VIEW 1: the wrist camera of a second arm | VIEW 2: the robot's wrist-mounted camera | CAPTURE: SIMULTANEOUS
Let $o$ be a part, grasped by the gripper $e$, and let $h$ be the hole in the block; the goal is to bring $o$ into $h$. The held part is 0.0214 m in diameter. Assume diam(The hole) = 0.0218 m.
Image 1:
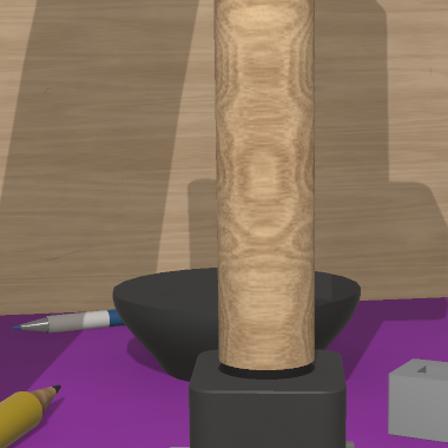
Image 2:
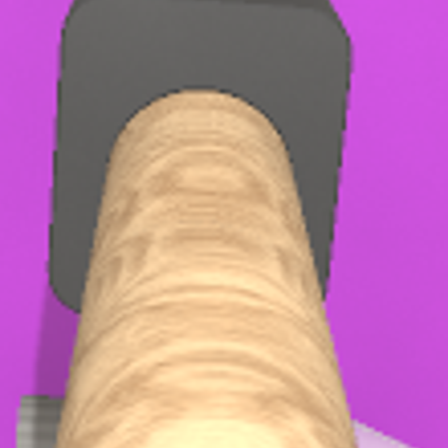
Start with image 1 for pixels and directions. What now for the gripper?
It's lined up and straight, so slide it straight in.

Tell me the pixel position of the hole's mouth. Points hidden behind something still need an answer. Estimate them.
(266, 367)

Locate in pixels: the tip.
(266, 358)

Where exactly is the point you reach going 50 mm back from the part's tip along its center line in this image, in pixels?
(264, 134)

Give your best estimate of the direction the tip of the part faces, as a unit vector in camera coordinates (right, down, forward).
[0.03, 0.98, 0.20]

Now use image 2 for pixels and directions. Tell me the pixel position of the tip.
(199, 182)

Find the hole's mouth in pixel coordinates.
(199, 179)

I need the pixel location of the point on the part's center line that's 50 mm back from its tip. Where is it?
(202, 312)

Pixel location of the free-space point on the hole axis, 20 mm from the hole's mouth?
(200, 222)

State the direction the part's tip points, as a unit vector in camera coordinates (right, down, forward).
[0.00, -0.32, 0.95]

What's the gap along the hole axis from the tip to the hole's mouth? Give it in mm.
2.1 mm

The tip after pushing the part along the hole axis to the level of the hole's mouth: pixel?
(199, 178)

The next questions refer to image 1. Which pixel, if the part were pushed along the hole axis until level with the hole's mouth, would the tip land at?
(266, 367)
